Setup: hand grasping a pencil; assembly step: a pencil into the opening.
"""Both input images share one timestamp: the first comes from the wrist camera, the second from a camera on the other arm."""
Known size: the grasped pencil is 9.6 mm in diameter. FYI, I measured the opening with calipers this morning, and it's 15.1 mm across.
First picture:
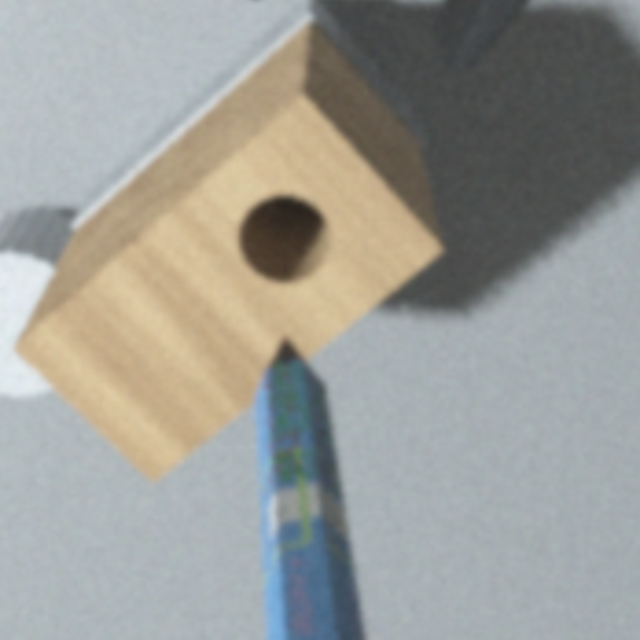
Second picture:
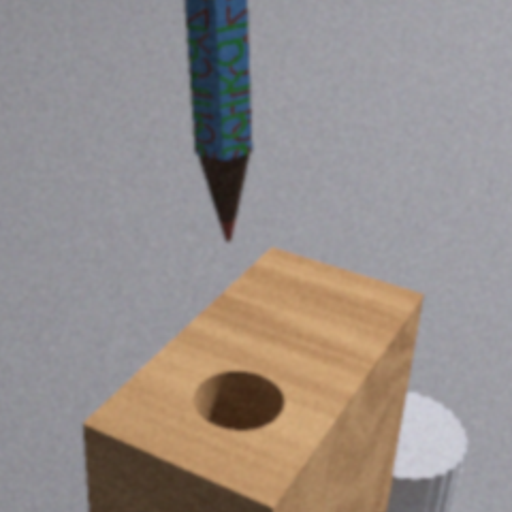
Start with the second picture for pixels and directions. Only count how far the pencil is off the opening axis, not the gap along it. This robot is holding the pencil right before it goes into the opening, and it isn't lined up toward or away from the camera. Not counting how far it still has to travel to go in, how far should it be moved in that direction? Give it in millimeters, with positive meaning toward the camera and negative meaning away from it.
+5.0 mm

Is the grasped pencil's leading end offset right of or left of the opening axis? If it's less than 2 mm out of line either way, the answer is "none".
Left

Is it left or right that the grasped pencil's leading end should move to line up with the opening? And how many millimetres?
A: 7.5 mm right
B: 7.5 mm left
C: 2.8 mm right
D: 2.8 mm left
C

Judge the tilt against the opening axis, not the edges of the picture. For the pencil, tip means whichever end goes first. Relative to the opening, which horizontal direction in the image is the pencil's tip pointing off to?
Right

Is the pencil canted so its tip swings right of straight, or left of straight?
Right

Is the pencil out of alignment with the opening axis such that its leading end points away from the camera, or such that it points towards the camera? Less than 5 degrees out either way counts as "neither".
neither
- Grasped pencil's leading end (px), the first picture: (285, 340)
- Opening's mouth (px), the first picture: (284, 239)
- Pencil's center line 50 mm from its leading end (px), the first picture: (304, 530)
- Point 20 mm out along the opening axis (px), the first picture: (280, 284)
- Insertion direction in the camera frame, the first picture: [0.02, -0.37, 0.93]
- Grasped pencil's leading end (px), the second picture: (228, 240)
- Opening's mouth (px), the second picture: (239, 399)
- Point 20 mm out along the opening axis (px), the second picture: (243, 299)
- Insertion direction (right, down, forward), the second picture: [-0.03, 0.86, 0.51]
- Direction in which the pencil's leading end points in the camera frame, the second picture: [0.04, 0.86, 0.52]
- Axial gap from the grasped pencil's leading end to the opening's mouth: 27.5 mm
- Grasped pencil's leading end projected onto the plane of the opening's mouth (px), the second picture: (223, 379)
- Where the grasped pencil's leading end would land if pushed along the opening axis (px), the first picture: (290, 272)
